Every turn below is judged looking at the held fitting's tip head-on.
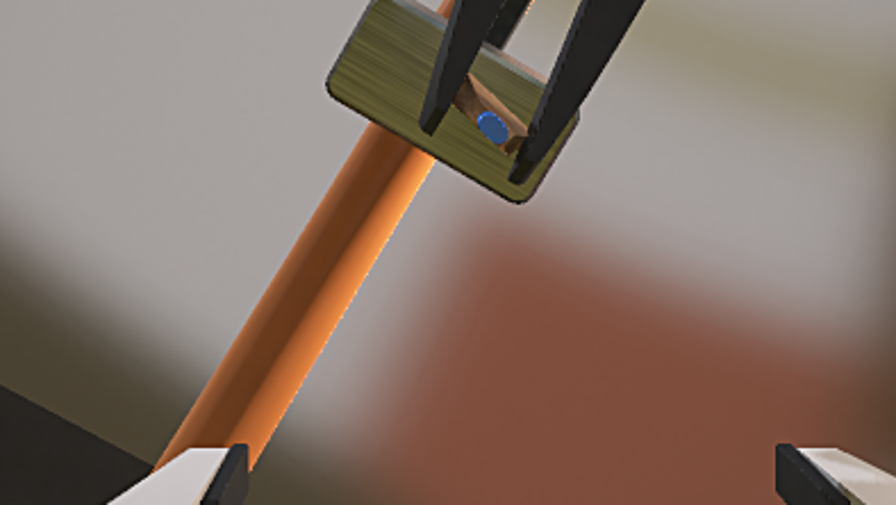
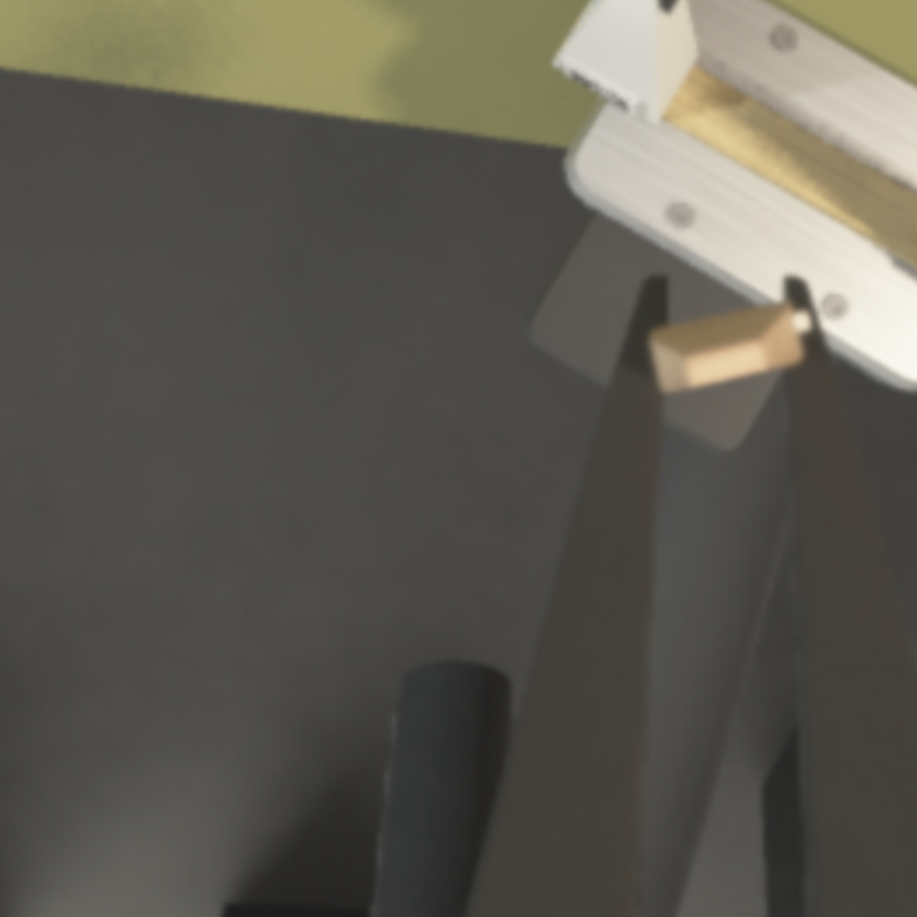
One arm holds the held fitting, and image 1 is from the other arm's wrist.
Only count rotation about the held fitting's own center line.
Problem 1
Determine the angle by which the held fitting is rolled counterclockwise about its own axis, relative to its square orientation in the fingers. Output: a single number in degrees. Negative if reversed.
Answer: -13
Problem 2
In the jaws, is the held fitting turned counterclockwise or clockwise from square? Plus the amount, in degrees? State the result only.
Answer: clockwise, 13°
